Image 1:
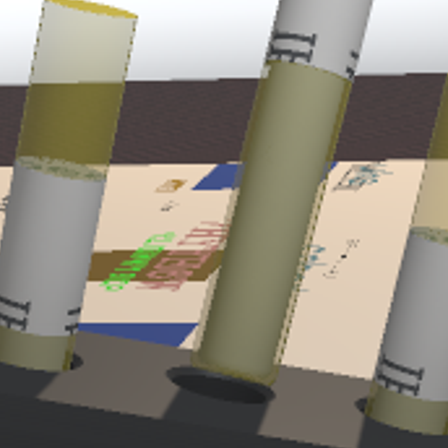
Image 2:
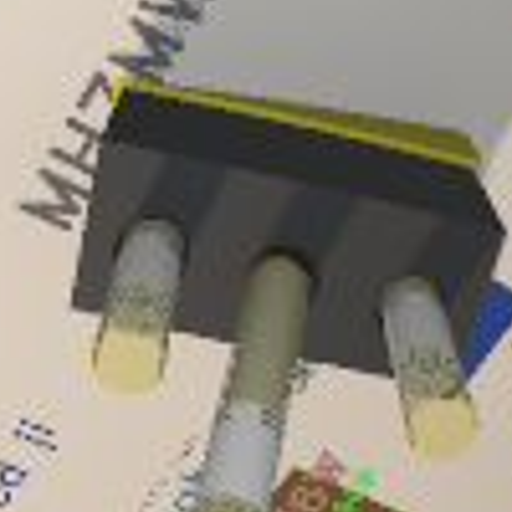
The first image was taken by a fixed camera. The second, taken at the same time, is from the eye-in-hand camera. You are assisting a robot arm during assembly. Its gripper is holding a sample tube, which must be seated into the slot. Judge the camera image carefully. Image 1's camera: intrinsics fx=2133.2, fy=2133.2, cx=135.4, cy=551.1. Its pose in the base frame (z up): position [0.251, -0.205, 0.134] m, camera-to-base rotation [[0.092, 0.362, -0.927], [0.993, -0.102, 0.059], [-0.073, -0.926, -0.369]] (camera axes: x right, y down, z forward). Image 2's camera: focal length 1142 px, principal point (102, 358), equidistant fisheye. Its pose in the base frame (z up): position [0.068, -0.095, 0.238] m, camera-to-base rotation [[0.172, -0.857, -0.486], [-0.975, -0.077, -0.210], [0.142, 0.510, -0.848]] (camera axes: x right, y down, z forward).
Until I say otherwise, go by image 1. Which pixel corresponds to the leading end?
(231, 376)
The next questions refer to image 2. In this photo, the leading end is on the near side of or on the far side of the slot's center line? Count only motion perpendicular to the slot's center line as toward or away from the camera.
Near side
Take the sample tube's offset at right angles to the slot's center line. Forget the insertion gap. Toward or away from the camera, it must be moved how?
Away from the camera
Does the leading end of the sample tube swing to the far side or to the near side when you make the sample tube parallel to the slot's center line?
Far side
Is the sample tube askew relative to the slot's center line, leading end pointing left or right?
Right
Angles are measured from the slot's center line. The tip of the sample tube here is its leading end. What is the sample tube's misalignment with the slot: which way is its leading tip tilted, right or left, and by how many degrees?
Right, 9 degrees
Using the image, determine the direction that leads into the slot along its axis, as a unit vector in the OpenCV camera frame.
[0.12, -0.47, 0.87]
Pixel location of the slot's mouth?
(283, 281)
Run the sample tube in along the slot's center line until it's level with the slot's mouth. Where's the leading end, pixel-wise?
(280, 275)
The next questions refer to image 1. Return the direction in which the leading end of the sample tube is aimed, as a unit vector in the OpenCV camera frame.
[-0.24, 0.97, 0.08]
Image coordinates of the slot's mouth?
(220, 384)
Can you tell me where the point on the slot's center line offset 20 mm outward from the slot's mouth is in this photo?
(252, 238)
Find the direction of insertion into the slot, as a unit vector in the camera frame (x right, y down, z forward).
[-0.19, 0.92, 0.34]
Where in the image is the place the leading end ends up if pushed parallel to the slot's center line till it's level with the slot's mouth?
(228, 387)
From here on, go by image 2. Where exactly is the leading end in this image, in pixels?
(280, 278)
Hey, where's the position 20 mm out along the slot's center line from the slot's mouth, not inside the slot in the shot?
(285, 327)
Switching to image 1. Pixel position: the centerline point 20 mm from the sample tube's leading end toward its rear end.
(268, 229)
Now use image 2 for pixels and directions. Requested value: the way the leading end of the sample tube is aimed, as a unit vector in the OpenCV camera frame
[0.24, -0.66, 0.71]
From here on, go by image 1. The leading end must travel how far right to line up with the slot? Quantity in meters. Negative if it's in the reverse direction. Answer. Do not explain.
-0.0012
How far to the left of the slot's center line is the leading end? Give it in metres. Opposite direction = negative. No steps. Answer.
-0.0012
